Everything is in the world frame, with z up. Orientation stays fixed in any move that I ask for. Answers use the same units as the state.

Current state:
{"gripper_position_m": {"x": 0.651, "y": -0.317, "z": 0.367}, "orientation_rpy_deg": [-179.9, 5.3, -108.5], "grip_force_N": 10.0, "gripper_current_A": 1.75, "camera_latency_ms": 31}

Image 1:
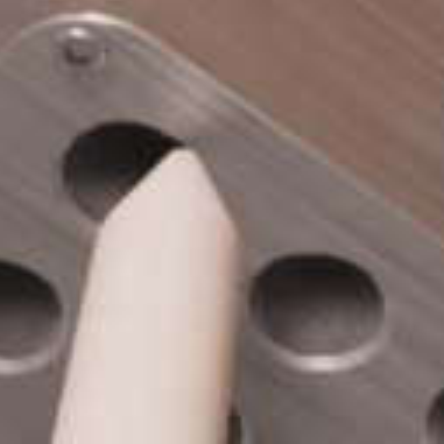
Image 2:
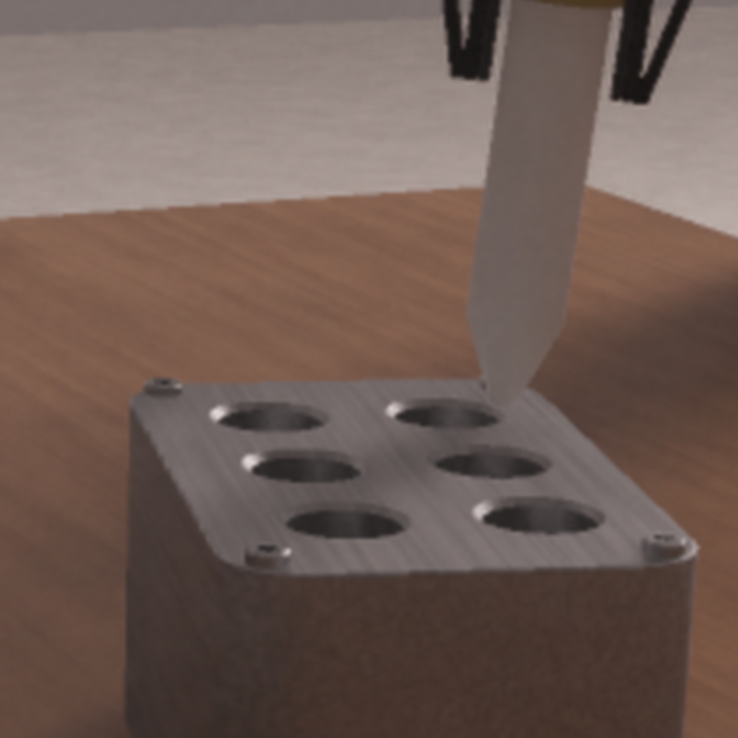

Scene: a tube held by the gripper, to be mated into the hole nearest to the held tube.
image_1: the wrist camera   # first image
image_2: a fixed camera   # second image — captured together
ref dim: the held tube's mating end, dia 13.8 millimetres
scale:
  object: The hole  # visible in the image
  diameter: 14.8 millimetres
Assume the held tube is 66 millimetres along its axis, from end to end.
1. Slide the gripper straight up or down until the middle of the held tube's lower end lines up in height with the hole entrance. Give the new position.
{"x": 0.651, "y": -0.317, "z": 0.365}
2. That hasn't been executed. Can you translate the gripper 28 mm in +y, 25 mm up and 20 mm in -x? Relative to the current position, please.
{"x": -0.020, "y": 0.028, "z": 0.025}
